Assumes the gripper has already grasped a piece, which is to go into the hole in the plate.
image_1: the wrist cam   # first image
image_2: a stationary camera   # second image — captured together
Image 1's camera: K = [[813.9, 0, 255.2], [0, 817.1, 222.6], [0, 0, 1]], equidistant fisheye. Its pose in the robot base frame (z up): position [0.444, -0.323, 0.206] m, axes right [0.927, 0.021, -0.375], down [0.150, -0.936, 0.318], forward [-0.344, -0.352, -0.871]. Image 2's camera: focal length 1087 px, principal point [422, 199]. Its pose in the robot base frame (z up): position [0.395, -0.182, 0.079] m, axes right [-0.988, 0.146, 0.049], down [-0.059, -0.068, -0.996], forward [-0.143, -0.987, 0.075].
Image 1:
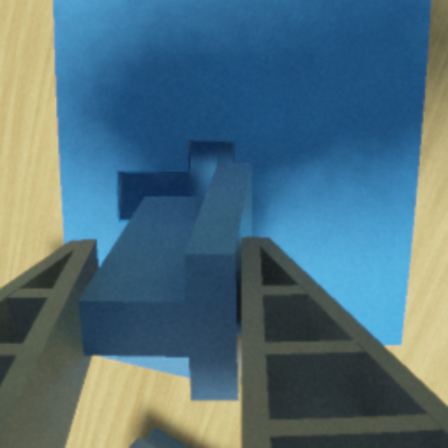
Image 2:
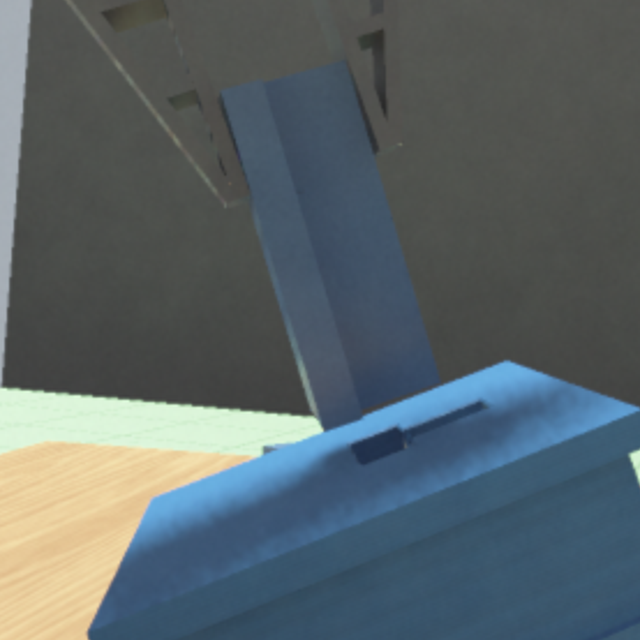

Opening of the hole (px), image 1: [175, 197]
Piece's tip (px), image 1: [198, 216]
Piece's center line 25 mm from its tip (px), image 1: [185, 252]
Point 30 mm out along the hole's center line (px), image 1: [162, 248]
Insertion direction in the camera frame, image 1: [-0.01, -0.35, 0.94]
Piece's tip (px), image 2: [377, 398]
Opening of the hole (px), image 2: [420, 427]
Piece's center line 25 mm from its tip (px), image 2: [338, 270]
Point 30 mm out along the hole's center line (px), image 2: [366, 274]
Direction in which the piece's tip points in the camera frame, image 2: [0.28, 0.96, 0.05]
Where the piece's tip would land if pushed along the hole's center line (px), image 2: [390, 437]
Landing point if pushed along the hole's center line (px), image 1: [200, 204]
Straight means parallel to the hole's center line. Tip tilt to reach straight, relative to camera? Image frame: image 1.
4° toward the camera.
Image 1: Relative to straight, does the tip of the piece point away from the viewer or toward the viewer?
away
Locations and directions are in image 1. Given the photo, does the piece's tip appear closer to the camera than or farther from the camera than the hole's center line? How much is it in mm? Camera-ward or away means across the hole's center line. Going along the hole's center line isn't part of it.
0.4 mm farther
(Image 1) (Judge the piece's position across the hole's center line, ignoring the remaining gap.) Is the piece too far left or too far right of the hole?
right
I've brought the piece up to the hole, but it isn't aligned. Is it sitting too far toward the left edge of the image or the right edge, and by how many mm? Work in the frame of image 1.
The right edge, 5.9 mm
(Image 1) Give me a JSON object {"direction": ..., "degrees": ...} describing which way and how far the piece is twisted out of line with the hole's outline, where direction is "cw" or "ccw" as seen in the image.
{"direction": "ccw", "degrees": 2}
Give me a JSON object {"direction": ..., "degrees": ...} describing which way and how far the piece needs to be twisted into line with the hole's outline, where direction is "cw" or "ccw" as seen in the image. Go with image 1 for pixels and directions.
{"direction": "cw", "degrees": 2}
